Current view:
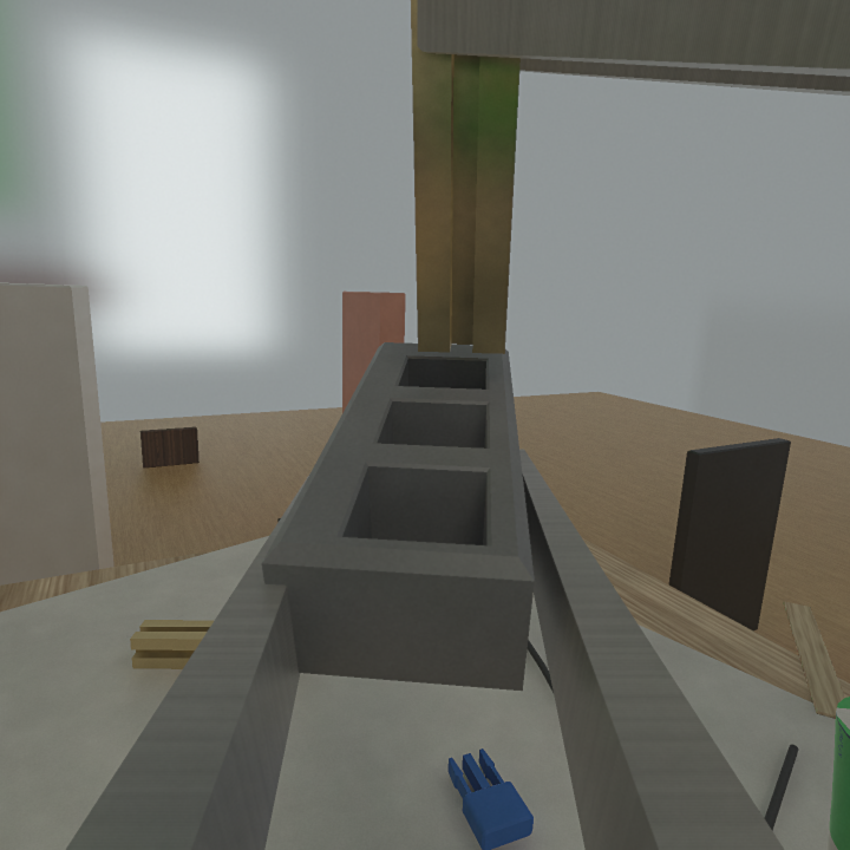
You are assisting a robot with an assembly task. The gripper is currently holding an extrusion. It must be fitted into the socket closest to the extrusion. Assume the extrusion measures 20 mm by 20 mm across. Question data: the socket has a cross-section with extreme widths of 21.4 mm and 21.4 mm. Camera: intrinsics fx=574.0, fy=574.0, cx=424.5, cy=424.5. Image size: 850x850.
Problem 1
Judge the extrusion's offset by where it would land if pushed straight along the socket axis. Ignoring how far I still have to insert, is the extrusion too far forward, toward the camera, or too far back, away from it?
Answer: It's too far forward.
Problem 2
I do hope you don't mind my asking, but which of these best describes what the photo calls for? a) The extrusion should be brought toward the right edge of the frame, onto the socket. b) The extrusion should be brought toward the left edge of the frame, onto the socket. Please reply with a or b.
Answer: b
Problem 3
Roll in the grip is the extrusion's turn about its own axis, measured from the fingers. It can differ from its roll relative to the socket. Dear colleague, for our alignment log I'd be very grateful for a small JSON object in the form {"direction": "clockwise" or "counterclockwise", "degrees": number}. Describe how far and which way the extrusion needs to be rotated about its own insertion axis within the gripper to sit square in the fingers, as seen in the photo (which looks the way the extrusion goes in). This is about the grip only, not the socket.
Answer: {"direction": "clockwise", "degrees": 24}
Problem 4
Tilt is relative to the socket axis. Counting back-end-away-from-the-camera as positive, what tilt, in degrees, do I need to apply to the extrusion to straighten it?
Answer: 2 degrees
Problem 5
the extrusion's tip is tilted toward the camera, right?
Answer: no
